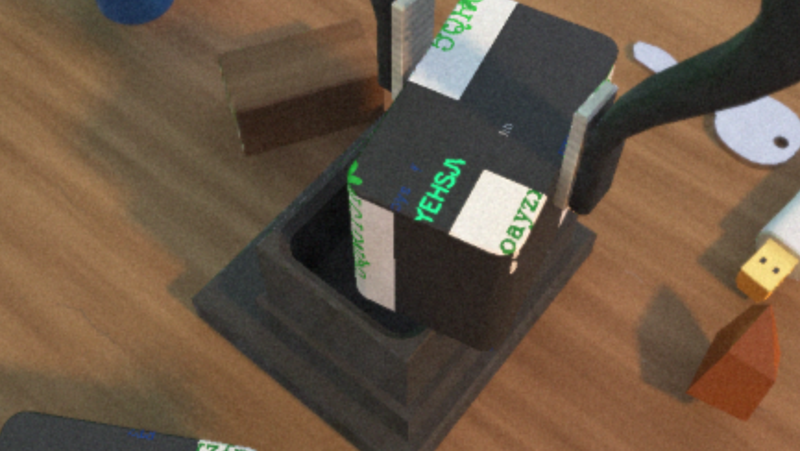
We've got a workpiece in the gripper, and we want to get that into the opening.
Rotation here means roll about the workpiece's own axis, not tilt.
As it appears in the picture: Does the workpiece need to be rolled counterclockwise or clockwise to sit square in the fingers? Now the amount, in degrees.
12.0 deg clockwise
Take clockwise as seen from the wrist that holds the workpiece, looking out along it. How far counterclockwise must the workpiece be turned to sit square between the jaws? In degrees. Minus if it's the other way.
-12.0
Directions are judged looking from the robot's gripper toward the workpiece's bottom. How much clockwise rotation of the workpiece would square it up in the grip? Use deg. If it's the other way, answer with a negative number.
12.0
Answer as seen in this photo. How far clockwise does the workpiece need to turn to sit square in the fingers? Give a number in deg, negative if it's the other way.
12.0
